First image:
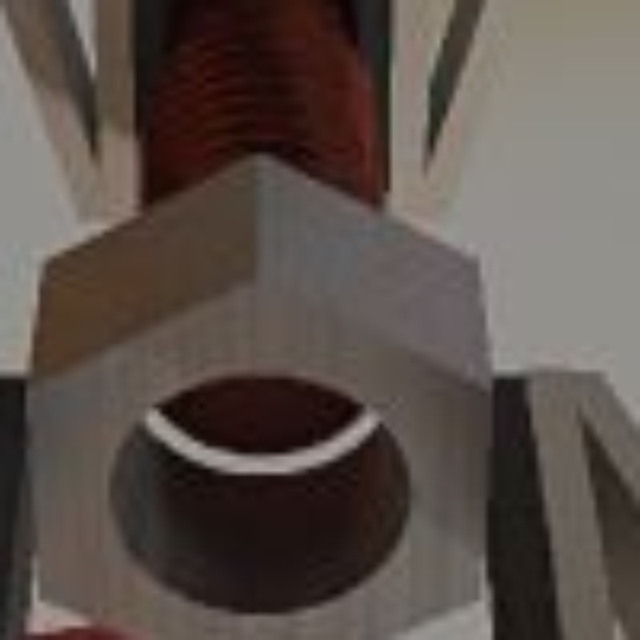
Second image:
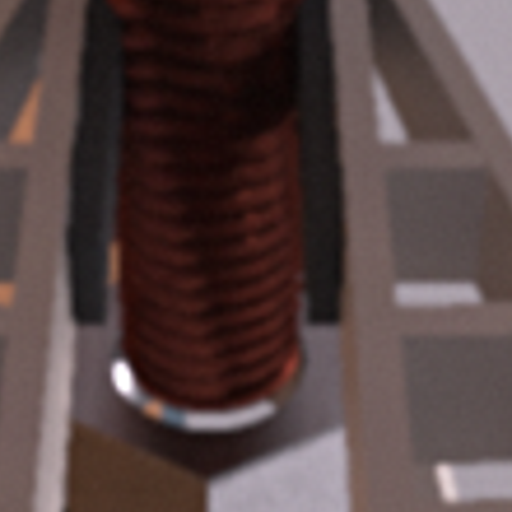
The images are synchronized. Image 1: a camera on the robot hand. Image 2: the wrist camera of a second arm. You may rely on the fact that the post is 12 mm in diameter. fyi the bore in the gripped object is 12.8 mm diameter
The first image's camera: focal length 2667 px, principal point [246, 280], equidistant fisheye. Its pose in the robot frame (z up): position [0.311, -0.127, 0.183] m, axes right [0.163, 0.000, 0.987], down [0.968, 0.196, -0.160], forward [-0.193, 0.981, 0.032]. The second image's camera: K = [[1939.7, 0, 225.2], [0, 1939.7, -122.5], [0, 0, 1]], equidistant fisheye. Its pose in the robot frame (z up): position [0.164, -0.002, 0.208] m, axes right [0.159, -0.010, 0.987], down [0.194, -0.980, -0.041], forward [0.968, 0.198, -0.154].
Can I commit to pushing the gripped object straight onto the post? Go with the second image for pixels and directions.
Yes. It's lined up and straight, so guide it straight on.
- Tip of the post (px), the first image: [262, 359]
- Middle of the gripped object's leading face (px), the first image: [261, 361]
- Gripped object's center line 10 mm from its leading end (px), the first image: [260, 495]
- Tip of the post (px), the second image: [210, 353]
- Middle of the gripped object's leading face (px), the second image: [209, 356]
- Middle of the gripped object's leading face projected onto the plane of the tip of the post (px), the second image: [209, 353]
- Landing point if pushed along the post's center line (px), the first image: [261, 358]
